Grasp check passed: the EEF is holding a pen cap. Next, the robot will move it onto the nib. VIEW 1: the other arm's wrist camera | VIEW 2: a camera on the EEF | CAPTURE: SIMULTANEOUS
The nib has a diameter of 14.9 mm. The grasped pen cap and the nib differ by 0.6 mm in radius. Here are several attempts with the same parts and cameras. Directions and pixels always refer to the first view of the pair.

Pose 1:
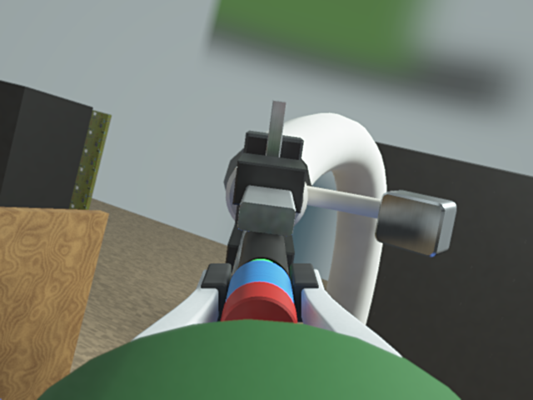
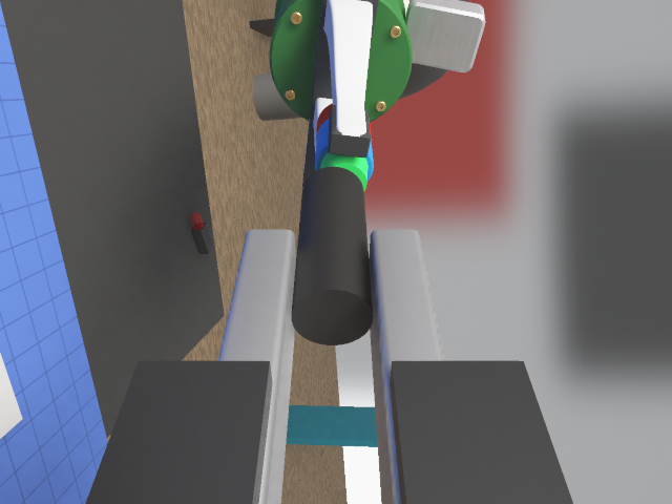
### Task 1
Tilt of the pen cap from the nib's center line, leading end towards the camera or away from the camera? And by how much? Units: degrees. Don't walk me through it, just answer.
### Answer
0 deg
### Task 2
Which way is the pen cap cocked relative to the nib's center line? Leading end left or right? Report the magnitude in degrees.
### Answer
0 deg
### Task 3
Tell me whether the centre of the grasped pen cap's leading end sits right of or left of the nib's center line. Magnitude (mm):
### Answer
1 mm right
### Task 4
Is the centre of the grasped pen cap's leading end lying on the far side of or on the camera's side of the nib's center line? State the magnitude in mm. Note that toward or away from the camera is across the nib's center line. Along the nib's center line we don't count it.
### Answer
4 mm to the far side
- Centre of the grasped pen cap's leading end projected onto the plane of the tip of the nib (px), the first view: (262, 283)
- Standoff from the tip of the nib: 1 mm

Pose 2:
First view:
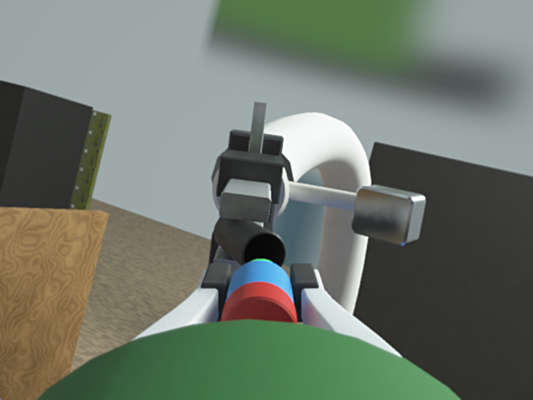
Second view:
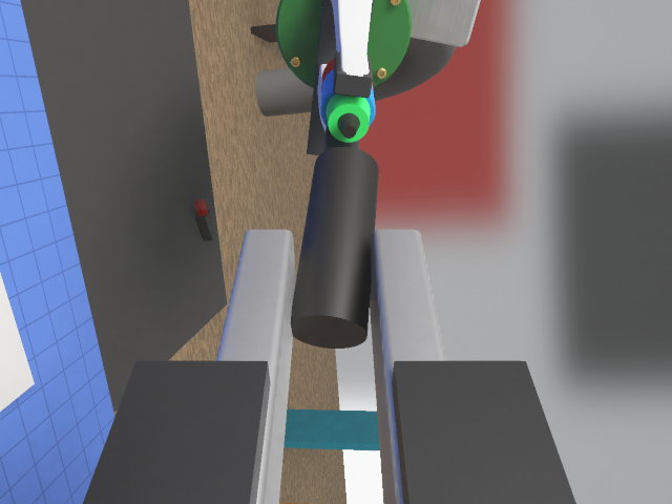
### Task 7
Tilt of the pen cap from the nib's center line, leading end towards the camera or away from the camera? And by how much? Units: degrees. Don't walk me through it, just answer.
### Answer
4 deg towards
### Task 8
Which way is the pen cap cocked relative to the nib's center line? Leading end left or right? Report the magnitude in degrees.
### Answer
18 deg right
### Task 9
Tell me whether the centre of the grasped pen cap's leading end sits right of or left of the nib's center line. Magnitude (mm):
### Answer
1 mm right
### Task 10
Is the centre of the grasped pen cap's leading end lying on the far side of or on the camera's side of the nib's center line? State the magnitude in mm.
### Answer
1 mm to the far side
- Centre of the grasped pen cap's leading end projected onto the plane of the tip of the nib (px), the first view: (263, 276)
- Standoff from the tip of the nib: 25 mm

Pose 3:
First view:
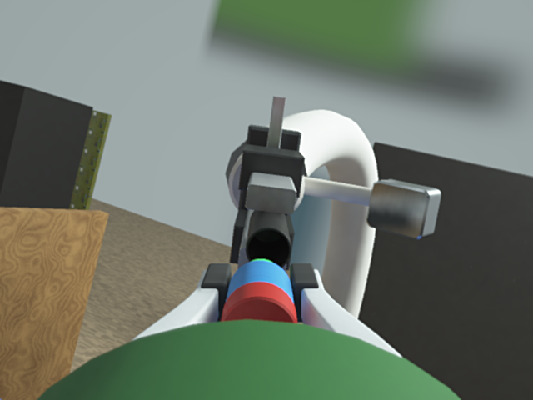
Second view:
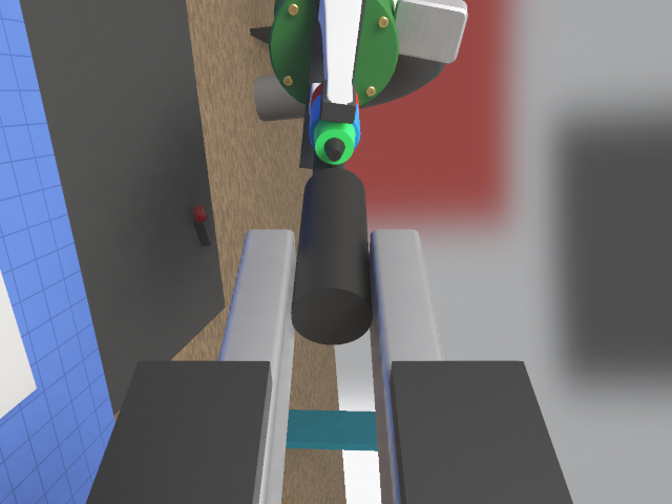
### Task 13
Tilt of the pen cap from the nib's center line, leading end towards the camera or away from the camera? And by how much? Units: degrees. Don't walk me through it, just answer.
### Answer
1 deg towards
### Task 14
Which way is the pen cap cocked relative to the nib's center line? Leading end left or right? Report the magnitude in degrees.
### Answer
0 deg
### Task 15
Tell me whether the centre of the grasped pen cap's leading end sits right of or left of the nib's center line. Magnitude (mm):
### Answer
3 mm right
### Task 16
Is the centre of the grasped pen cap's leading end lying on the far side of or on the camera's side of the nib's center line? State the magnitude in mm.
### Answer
0 mm
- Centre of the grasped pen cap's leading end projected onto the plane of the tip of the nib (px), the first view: (268, 273)
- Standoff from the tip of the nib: 28 mm

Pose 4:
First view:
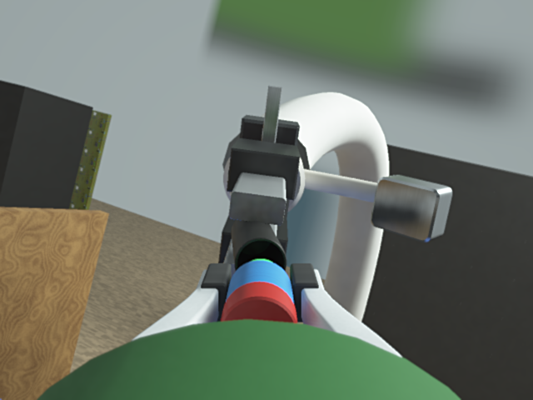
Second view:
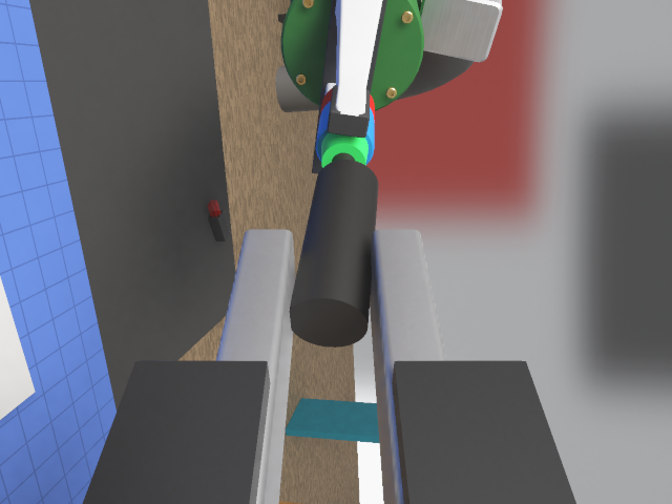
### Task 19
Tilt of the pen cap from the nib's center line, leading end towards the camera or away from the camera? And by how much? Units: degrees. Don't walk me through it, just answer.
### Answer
2 deg towards
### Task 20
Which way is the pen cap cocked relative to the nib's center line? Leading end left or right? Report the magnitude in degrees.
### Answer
5 deg right
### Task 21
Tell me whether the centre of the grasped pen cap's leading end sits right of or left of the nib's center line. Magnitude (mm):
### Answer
0 mm
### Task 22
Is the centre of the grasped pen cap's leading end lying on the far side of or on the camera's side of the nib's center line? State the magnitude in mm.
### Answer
2 mm to the camera's side
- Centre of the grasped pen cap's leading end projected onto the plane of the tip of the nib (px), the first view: (260, 268)
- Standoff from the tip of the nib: 5 mm
